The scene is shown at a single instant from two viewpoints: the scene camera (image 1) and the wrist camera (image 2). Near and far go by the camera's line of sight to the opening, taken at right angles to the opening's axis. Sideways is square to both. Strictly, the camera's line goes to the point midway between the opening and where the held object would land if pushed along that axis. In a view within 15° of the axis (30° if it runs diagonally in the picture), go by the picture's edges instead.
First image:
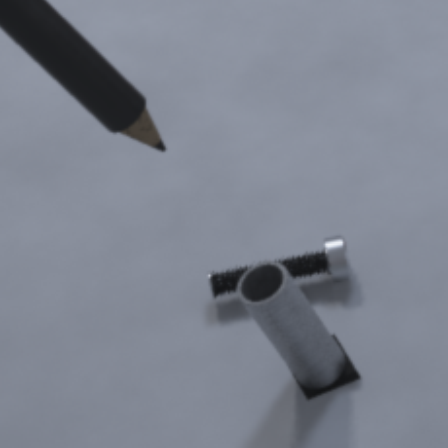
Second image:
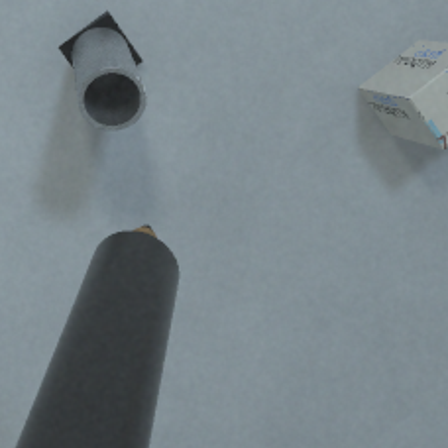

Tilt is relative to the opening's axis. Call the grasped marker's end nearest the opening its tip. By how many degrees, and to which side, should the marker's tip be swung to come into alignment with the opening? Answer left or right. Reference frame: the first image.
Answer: 9 degrees, left
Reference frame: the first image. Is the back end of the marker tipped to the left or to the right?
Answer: left
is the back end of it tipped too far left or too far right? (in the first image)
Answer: left
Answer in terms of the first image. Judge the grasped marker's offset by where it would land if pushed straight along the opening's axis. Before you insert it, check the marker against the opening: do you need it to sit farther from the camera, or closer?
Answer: Farther
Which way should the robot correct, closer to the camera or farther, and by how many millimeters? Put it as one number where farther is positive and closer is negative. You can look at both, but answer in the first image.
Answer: +3.4 mm
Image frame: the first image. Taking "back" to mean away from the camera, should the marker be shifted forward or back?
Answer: back
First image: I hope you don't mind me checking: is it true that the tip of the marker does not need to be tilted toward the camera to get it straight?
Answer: Yes
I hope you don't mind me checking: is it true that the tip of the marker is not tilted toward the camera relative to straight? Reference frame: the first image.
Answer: No
